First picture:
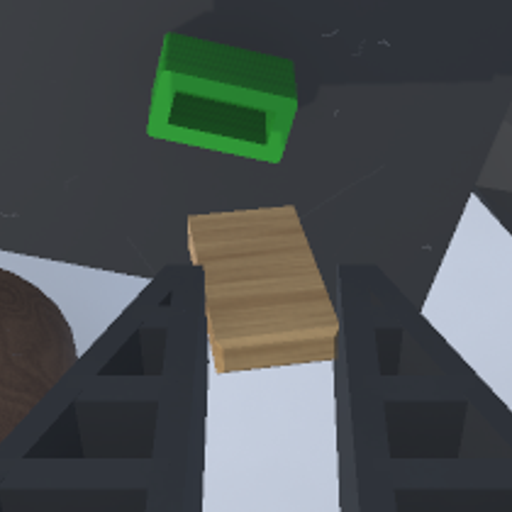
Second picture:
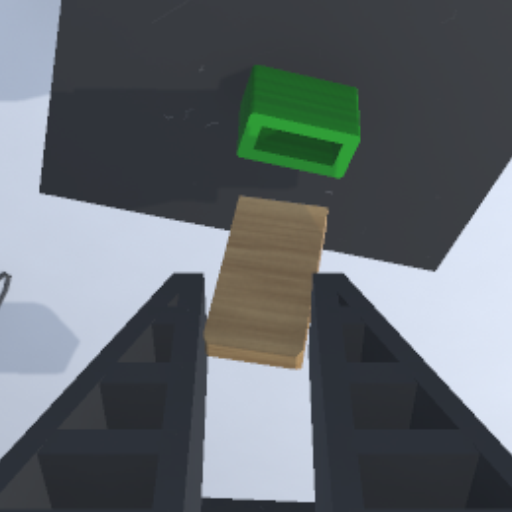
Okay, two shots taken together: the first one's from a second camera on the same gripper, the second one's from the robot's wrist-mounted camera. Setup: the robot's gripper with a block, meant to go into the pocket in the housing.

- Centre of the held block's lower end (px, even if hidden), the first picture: (240, 223)
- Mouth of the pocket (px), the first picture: (222, 117)
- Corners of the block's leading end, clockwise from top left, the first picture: (192, 217), (286, 208), (286, 229), (193, 238)
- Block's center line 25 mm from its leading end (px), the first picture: (271, 329)
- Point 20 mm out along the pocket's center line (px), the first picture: (221, 185)
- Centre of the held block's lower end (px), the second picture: (283, 208)
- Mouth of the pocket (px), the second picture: (298, 146)
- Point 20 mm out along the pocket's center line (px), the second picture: (297, 225)
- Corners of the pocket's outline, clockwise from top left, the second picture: (261, 126), (343, 144), (332, 166), (253, 149)
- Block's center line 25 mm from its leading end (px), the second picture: (257, 329)
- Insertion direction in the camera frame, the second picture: [0.03, -0.75, 0.66]
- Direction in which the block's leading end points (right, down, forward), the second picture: [0.18, -0.76, 0.63]
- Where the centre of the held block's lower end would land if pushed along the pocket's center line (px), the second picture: (285, 124)
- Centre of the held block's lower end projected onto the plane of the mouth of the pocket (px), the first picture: (239, 149)

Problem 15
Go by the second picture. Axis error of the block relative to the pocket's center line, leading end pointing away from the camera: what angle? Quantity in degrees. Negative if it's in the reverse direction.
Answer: -1

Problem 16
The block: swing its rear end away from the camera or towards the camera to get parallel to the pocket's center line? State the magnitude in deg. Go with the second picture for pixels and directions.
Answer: Towards, 1°

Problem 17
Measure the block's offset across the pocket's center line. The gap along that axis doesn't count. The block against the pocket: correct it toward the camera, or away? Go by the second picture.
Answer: away

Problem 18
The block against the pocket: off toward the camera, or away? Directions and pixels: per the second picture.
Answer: toward the camera

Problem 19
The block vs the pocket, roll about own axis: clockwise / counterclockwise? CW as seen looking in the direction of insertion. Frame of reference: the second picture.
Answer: Counterclockwise

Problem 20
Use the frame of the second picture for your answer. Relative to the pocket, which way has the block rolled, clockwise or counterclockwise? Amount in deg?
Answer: Counterclockwise, 15°

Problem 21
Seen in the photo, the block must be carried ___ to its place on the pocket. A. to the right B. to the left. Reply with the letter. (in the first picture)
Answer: B

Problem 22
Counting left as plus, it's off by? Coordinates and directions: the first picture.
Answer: -3 mm
